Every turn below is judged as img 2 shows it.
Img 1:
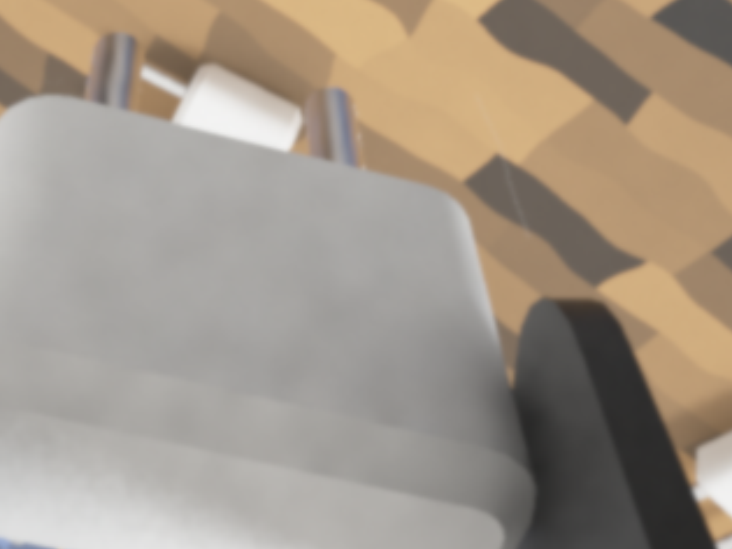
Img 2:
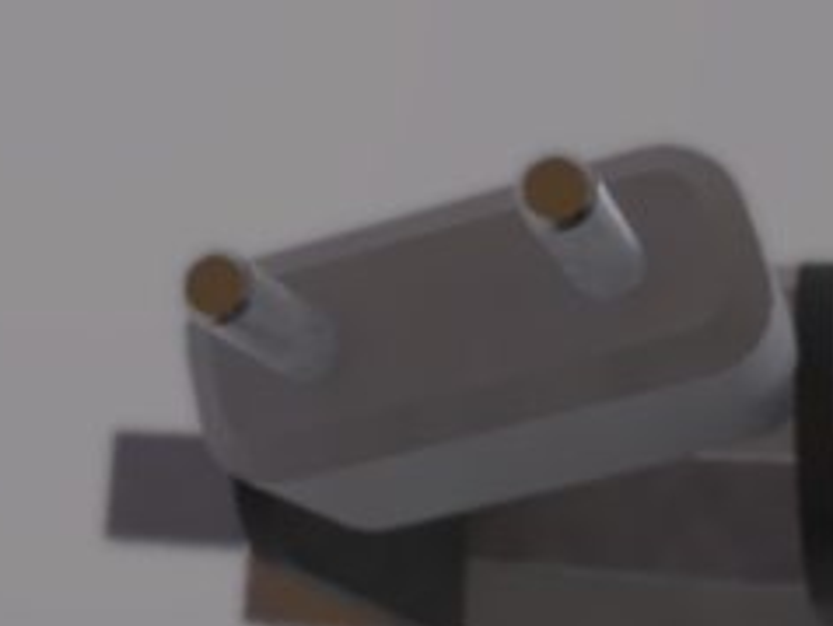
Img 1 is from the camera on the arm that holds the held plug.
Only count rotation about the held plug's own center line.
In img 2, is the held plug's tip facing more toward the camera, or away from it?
Toward
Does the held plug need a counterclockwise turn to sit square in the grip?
No
